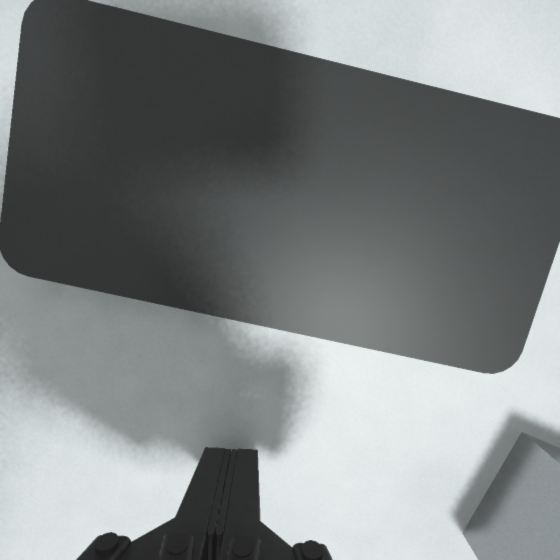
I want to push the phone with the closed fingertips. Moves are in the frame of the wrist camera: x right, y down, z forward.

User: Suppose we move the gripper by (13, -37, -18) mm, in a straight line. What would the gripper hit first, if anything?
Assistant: Nothing
